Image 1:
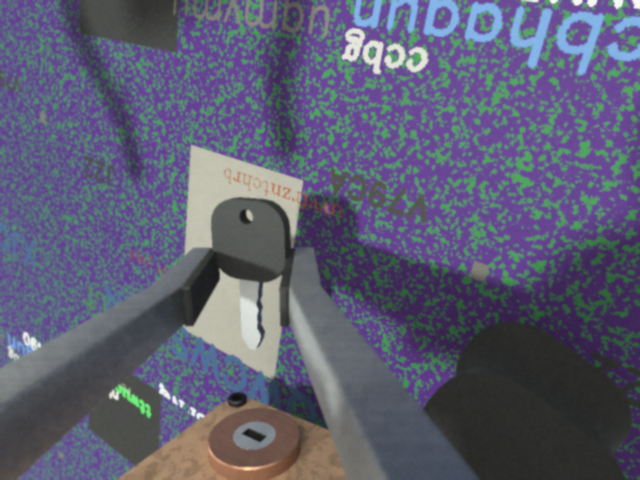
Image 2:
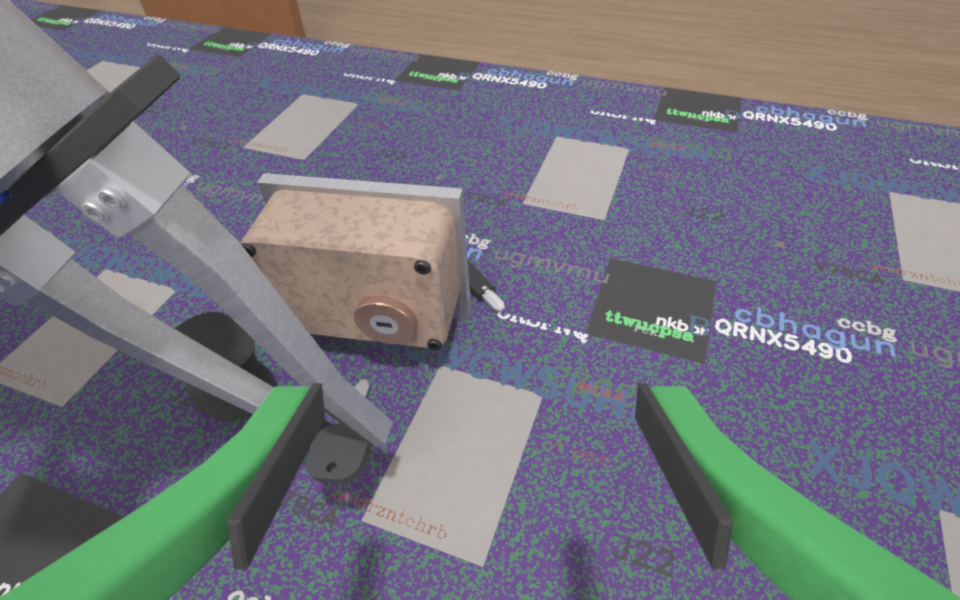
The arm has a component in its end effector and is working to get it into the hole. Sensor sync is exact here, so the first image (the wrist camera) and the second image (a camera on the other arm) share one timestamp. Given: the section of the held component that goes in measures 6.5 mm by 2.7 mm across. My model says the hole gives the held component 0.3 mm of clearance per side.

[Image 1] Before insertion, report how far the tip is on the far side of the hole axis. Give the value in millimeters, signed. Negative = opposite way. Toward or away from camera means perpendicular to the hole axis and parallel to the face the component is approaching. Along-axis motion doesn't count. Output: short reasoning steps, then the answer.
Image 1: tip at (254, 346), hole at (254, 435)
Image 2: tip at (365, 381), hole at (384, 324)
Let g be the gap along the axis, d the offset away from image 1's camera, and s the offset to the right in image 1
s ≈ 1.2 mm
In image 1 it looks 23.1 mm out along the axis: 0.79 g + 0.61 d = 23.1
In image 2 it looks 0.7 mm across the axis (right is positive): 0.89 d - 0.46 s = 0.7
Solving: g = 28.2 mm, d = 1.4 mm
Answer: 1.4
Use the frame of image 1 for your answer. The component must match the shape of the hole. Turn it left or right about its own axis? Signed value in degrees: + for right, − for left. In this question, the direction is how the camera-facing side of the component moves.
-11
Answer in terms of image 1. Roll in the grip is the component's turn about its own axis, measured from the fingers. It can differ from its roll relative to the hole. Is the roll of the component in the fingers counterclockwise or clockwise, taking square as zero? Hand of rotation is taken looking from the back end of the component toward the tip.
clockwise
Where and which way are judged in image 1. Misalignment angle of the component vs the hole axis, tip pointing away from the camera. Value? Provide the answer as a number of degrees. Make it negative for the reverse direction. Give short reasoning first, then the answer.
Tip at (254, 346)
30 mm back along its center line: (250, 245)
If it were straight, that would be at (250, 245)
The difference has a component of 0.2 px farther from the camera
At about 1.04 px/mm, that's 0.2 / 1.04 = 0.2 mm
Its back end leans asin(0.2 / 30) = 0° that way
Answer: 0
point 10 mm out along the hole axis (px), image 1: (253, 405)
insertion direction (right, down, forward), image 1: [0.00, 0.96, 0.27]
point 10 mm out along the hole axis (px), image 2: (377, 343)
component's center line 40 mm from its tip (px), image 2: (331, 474)
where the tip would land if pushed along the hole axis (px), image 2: (384, 327)
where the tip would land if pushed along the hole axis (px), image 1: (258, 431)
